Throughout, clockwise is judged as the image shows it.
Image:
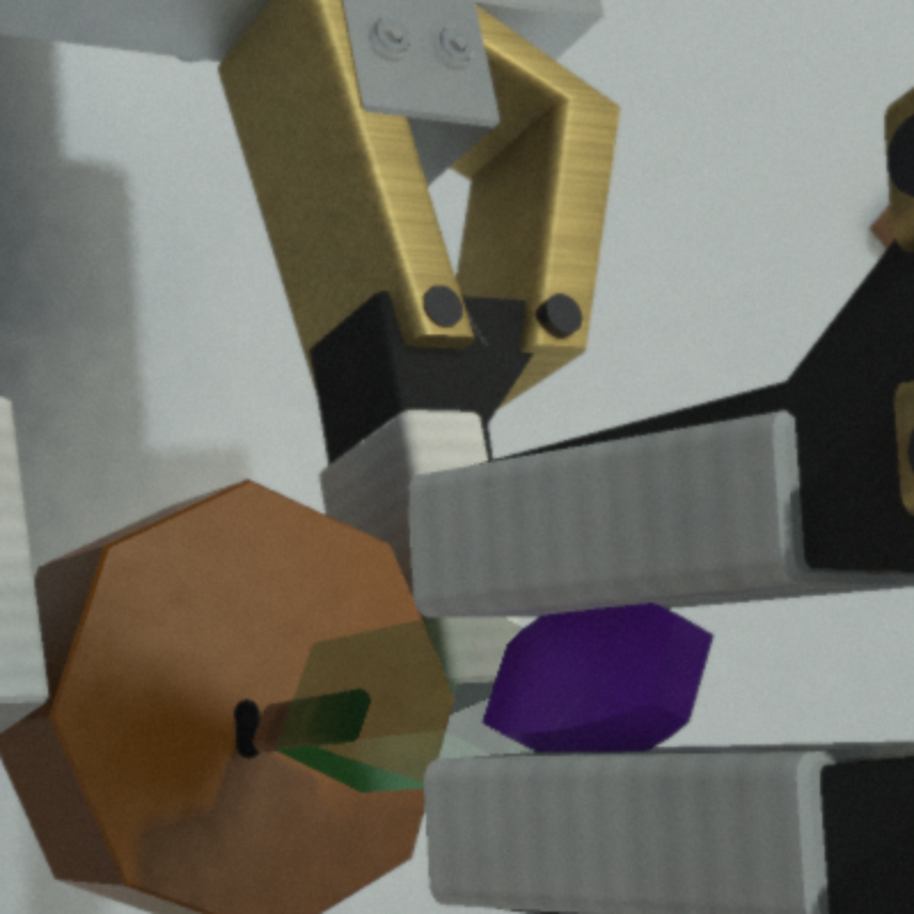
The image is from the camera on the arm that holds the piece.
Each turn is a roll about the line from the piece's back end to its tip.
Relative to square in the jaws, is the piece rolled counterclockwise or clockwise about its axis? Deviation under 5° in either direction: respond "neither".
clockwise
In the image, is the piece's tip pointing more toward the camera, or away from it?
away
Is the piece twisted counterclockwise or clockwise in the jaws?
clockwise
